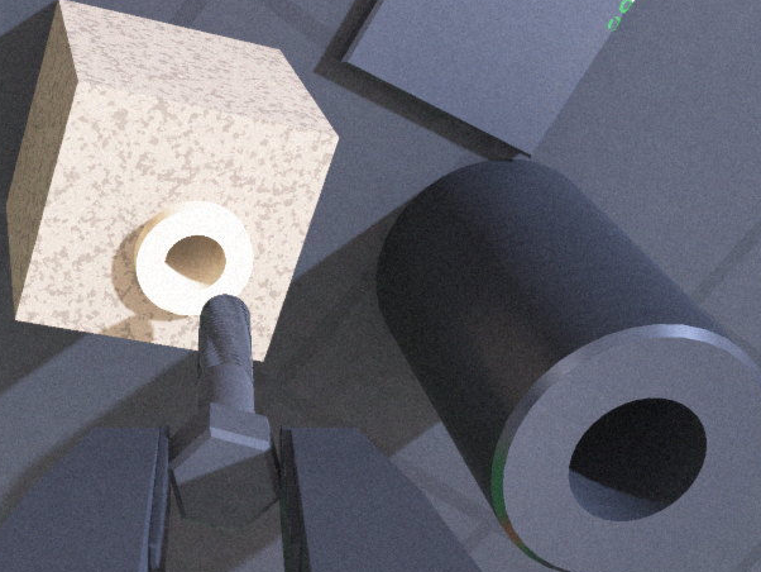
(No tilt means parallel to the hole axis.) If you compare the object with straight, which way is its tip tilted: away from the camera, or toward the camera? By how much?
Away from the camera, 11 degrees

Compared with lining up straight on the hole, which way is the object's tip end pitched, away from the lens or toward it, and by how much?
Away from the lens, 11°

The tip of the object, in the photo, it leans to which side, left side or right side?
right

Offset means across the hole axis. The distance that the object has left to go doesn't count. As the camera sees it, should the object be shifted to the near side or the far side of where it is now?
the near side

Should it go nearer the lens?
Yes

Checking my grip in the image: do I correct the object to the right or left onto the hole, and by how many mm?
Left, 1.2 mm
